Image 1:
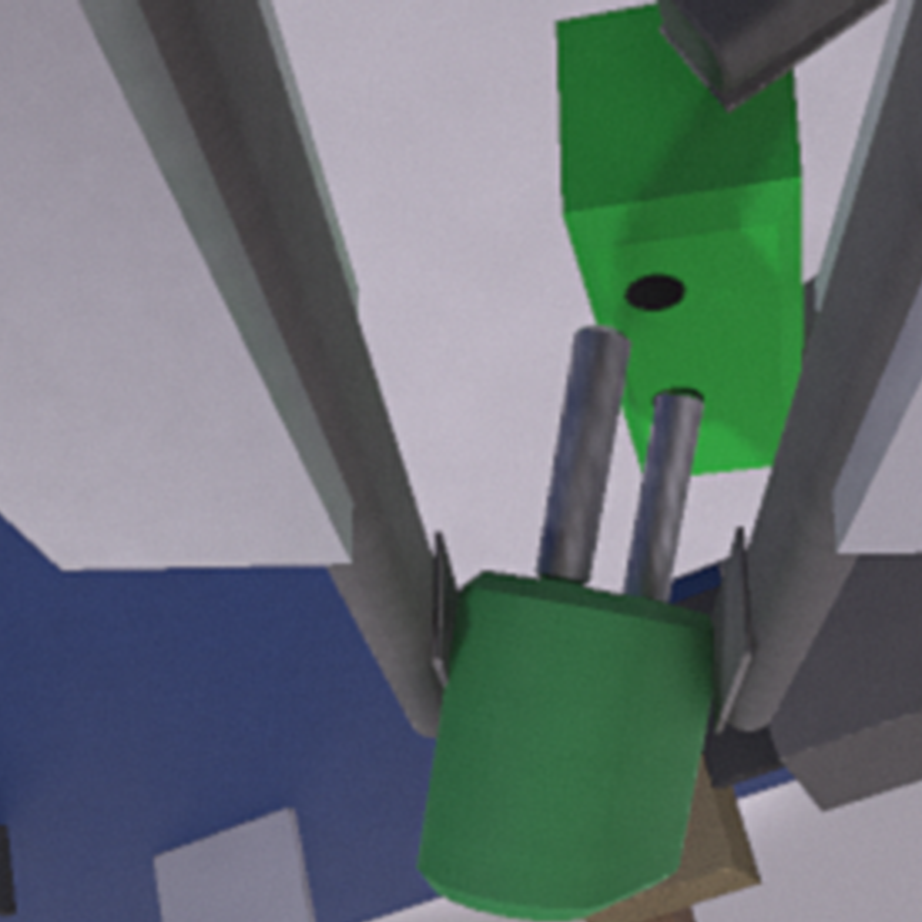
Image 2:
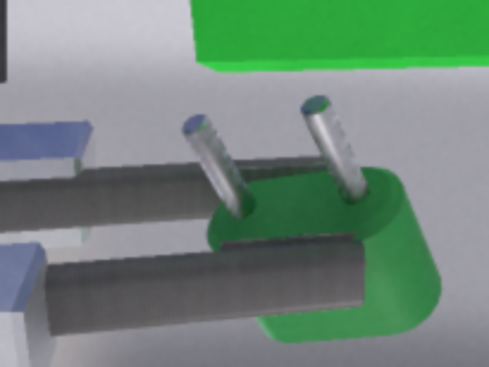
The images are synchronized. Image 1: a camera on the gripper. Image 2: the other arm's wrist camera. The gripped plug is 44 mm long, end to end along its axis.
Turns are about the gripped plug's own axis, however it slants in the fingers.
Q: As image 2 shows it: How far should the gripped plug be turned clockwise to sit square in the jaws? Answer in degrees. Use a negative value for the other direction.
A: -23.1

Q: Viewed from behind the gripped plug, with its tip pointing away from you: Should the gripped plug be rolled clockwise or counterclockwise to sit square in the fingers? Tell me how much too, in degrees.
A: 23.1° clockwise

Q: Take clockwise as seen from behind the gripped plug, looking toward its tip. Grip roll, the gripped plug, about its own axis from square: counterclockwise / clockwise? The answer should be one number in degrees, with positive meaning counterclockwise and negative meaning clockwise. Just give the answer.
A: 23.1

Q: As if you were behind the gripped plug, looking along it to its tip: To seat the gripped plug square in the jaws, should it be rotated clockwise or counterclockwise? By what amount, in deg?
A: 23.1° clockwise
